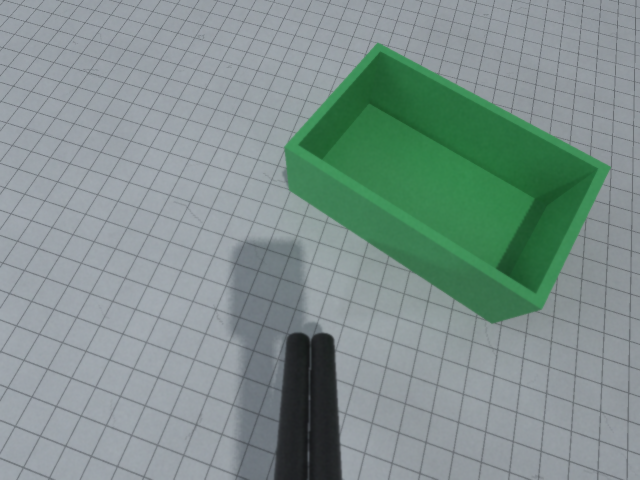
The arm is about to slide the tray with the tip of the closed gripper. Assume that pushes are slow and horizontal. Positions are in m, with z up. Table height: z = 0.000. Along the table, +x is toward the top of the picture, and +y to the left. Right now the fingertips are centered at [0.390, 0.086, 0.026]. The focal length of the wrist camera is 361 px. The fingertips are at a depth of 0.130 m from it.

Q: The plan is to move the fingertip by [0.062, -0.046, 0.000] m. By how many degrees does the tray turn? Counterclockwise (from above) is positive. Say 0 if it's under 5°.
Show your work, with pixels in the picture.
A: The push goes from [310, 354] to [419, 201].
In the picture, it goes mostly up.
The center of mass is at [430, 184]. Projected to the push's height, it's at [439, 170].
The push's line passes through the center of mass.
Pushing up, through the center of mass, slides it with almost no turn.
Answer: 0
